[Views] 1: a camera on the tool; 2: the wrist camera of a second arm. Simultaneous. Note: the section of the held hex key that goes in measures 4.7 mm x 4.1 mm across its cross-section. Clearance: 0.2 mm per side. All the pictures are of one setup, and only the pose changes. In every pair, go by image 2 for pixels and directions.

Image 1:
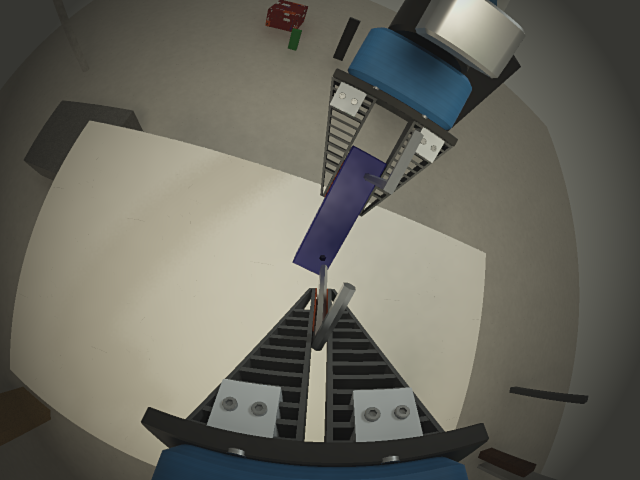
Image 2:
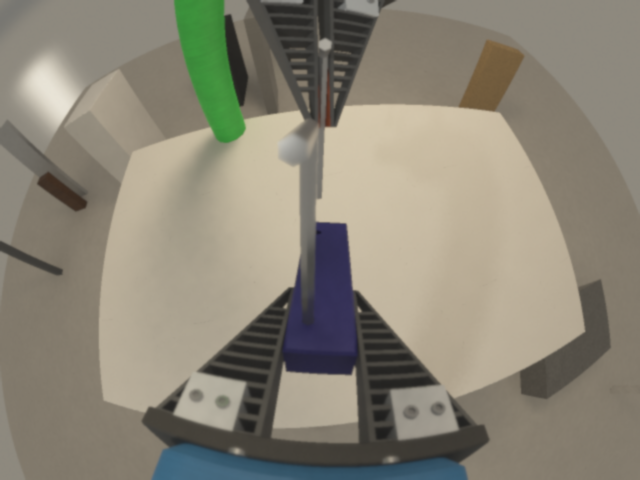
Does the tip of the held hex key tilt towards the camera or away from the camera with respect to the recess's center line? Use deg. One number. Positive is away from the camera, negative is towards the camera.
2
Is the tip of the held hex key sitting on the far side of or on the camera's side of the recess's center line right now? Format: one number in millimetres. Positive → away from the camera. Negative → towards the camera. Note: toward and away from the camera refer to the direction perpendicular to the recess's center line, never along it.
-3.1

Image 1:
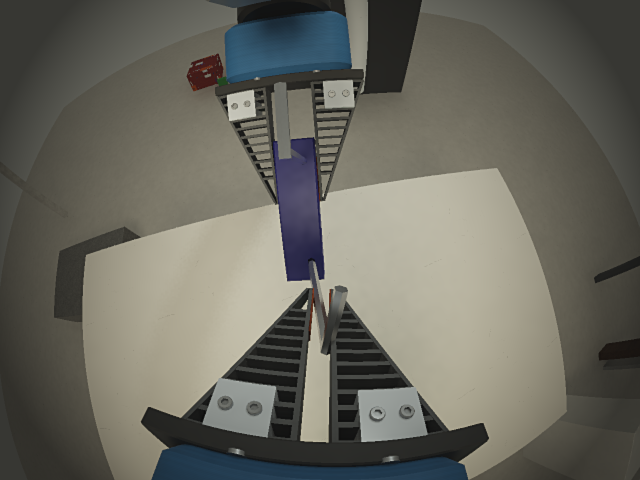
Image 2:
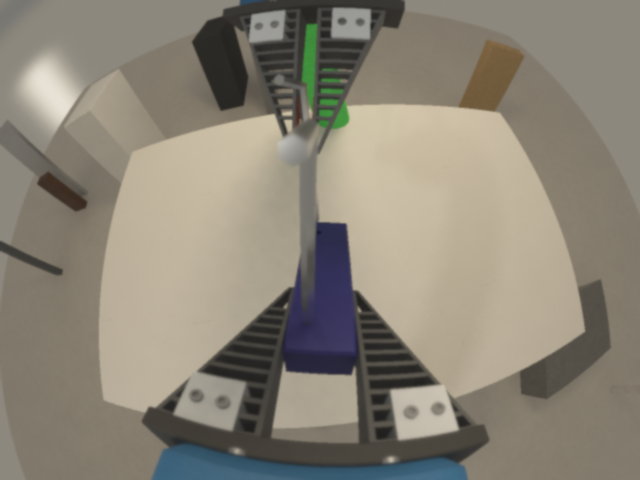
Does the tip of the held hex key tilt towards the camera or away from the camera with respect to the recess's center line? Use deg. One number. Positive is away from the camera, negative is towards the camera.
-5
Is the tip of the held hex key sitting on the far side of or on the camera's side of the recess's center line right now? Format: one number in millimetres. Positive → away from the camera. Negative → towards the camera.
-1.7

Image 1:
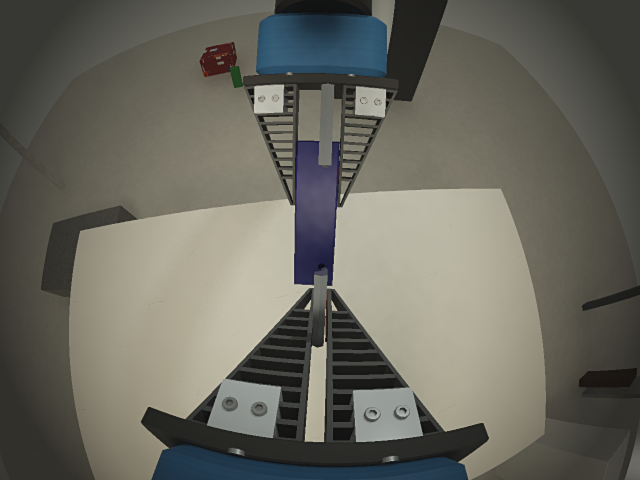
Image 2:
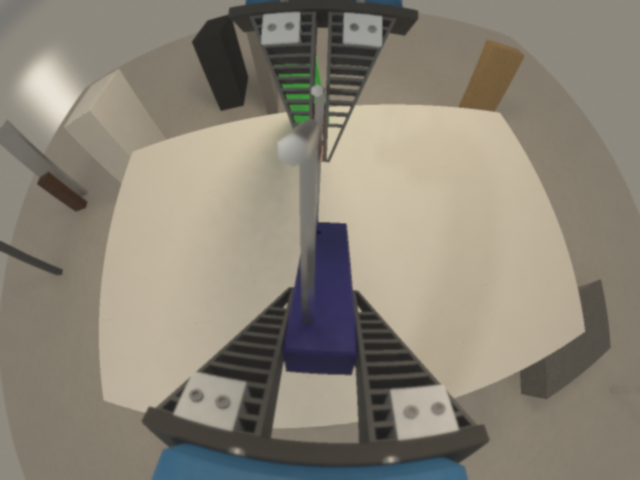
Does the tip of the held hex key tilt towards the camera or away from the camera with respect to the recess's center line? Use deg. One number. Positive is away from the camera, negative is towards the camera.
2
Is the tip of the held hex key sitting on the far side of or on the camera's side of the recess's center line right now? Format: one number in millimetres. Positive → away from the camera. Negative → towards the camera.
0.2

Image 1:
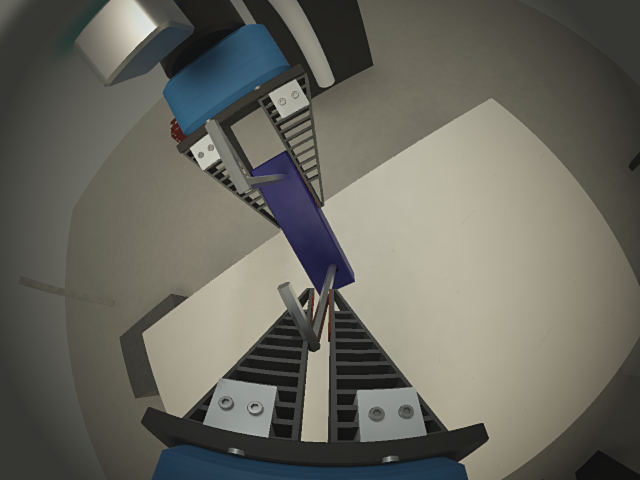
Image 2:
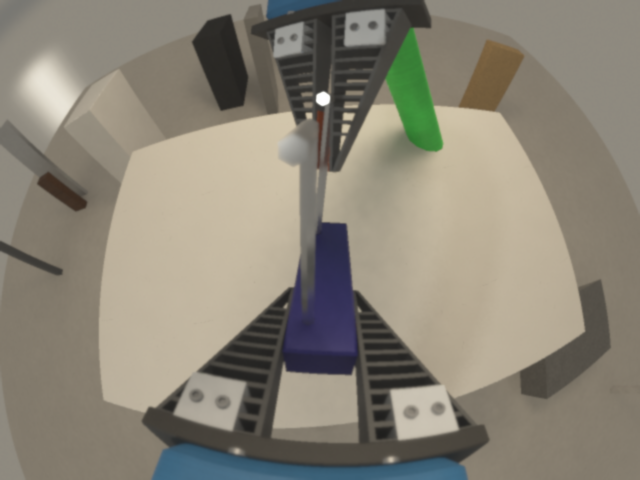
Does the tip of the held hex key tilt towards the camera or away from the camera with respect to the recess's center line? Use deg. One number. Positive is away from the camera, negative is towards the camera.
1
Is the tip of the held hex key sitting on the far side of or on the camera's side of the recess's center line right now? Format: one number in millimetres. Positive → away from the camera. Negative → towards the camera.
-2.8

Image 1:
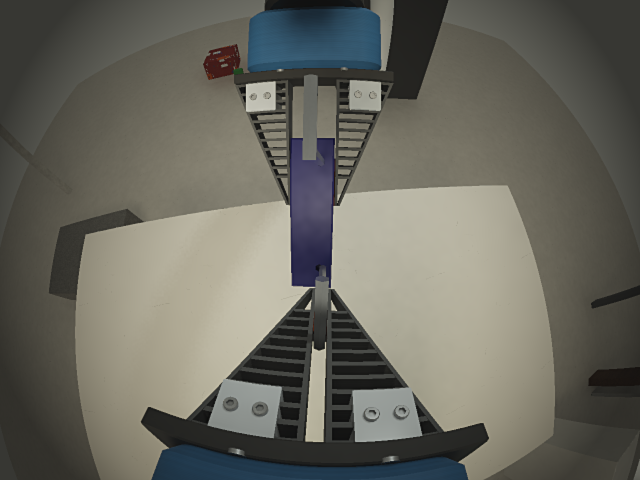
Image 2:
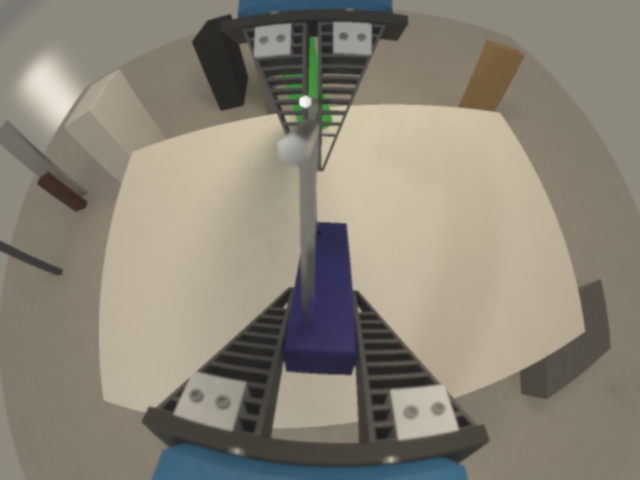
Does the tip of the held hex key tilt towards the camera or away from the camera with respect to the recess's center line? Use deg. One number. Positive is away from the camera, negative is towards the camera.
0
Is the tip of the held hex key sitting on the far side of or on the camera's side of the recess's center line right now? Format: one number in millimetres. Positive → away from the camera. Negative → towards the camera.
0.0

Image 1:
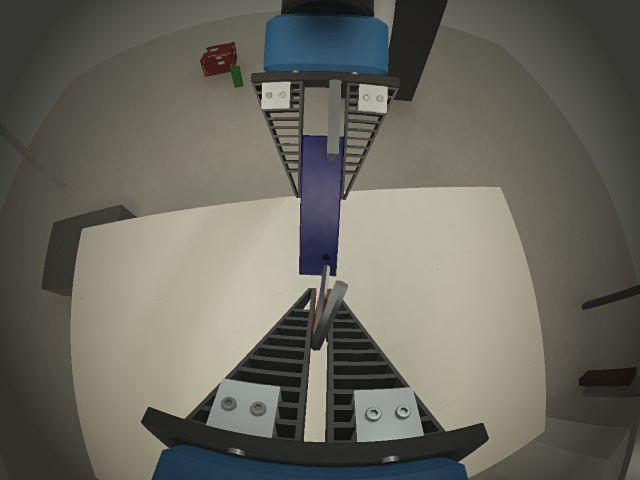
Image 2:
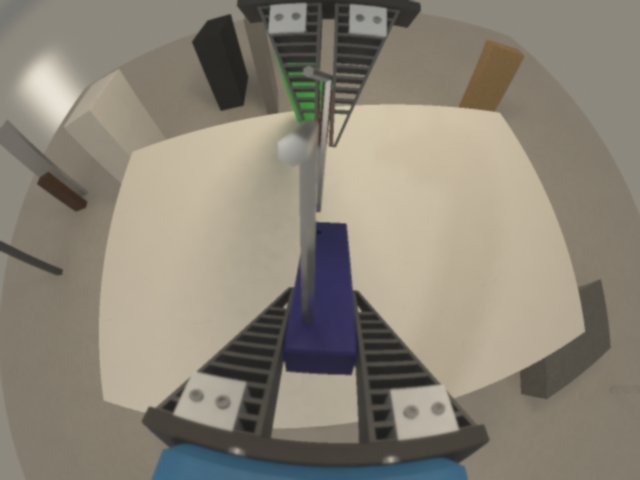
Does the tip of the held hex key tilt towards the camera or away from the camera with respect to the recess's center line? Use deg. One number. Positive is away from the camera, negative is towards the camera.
0
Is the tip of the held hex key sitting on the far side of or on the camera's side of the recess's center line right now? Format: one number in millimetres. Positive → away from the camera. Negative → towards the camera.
2.6
